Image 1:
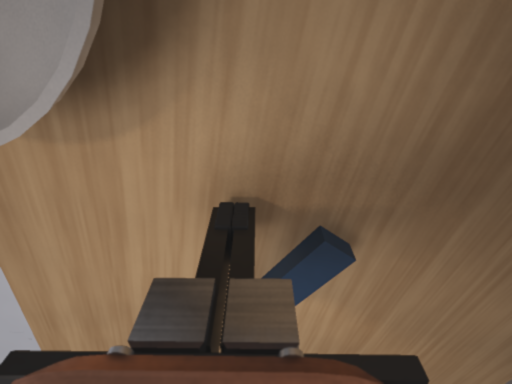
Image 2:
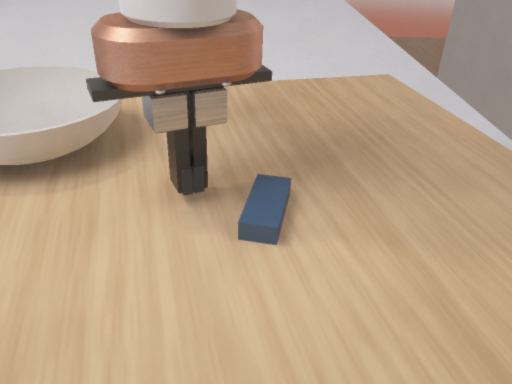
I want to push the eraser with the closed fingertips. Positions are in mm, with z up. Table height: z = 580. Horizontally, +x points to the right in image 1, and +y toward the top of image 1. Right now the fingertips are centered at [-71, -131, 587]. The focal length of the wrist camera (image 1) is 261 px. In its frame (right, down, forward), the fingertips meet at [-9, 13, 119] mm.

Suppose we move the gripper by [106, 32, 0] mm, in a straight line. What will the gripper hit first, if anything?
Nothing
